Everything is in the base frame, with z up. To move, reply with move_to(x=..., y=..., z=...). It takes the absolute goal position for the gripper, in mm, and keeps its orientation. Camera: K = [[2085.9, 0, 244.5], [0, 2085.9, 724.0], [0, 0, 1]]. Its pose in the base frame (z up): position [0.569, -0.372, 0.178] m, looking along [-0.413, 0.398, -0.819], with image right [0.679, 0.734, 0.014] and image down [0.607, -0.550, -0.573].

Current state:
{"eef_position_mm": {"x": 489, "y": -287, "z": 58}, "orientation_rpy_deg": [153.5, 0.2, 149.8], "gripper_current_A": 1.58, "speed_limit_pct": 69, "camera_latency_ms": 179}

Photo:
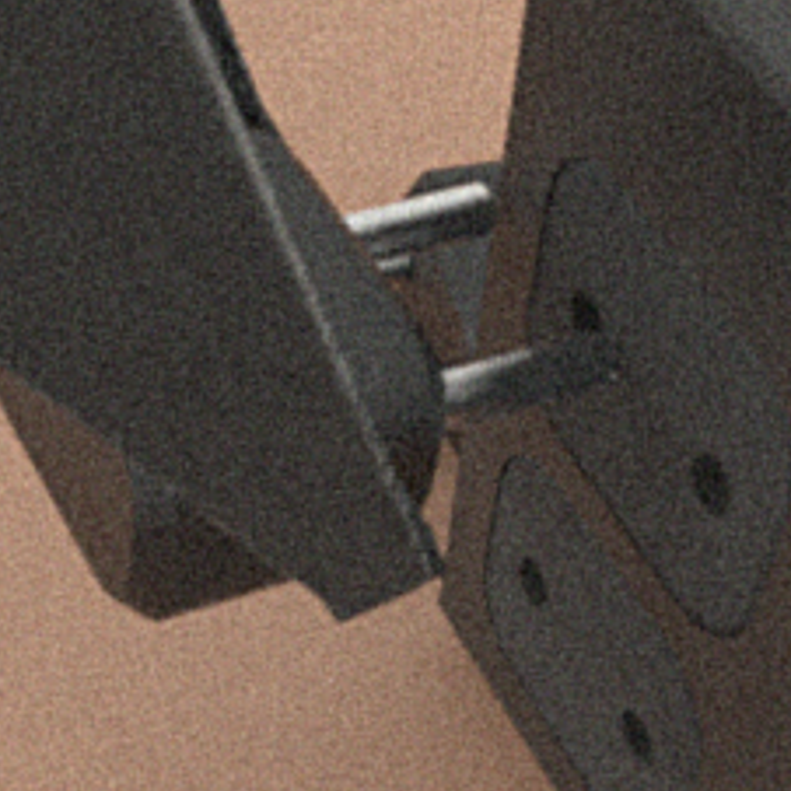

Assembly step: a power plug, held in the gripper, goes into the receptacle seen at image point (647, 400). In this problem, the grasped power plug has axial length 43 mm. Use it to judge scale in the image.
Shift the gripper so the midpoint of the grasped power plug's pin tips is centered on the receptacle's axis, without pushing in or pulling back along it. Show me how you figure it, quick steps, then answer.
Now at {"x": 489, "y": -287, "z": 58}
Move by {"x": 14, "y": -5, "z": 0}
x: 489 + 14 = 503
y: -287 - 5 = -292
z: 58 + 0 = 58
Final answer: move_to(x=503, y=-292, z=58)

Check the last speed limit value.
69%
